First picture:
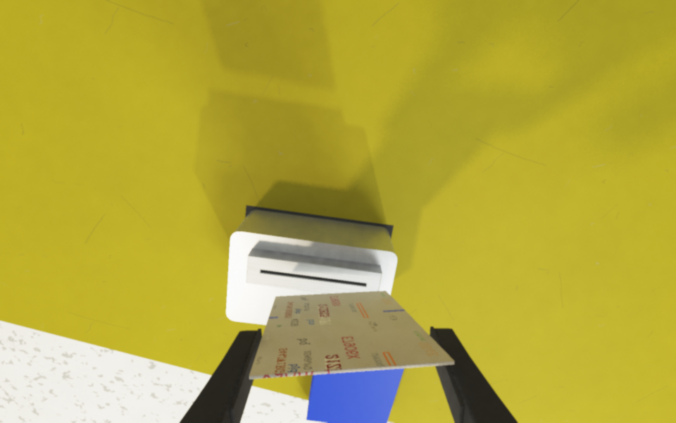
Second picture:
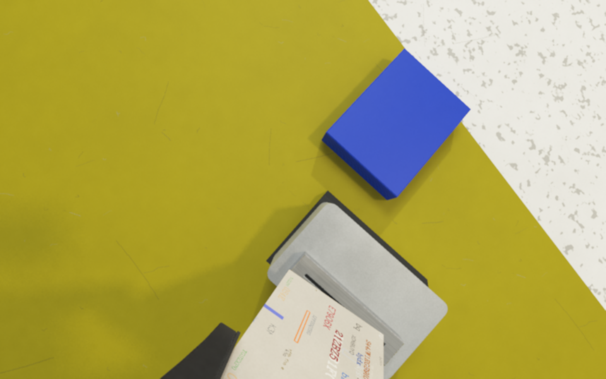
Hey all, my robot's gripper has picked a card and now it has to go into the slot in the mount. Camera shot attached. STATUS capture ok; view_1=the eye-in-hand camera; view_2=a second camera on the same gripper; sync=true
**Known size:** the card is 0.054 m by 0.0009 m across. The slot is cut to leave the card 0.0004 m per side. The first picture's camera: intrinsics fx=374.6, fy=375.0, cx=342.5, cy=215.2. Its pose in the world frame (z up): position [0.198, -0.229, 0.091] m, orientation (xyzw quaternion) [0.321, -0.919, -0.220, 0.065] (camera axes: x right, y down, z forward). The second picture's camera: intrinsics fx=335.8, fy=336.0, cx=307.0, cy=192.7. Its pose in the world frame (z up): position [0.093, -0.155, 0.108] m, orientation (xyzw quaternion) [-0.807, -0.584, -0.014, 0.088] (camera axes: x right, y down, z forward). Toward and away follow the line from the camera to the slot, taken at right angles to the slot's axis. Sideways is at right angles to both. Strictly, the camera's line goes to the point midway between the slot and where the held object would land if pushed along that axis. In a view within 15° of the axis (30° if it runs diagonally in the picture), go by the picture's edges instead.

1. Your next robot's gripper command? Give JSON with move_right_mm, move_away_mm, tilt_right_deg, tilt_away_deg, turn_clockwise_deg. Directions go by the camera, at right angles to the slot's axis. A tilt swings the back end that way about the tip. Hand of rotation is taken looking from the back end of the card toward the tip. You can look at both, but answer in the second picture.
{"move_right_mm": 3.2, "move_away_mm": 9.4, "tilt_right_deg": 17, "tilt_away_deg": -5, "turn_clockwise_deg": 9}
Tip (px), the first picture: (331, 294)
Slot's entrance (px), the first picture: (313, 278)
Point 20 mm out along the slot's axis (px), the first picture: (310, 298)
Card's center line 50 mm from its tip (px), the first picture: (341, 326)
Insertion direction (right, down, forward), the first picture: [0.00, -0.30, 0.95]
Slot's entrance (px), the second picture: (345, 310)
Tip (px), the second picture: (335, 302)
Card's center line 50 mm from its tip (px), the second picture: (314, 373)
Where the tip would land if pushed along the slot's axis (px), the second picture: (332, 295)
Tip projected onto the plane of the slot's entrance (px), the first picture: (332, 283)
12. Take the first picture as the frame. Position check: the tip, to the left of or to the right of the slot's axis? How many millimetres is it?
Right, 10 mm
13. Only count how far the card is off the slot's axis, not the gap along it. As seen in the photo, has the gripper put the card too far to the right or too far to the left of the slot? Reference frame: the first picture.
It has put it too far to the right.
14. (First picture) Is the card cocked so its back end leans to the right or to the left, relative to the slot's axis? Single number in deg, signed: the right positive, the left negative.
3.9
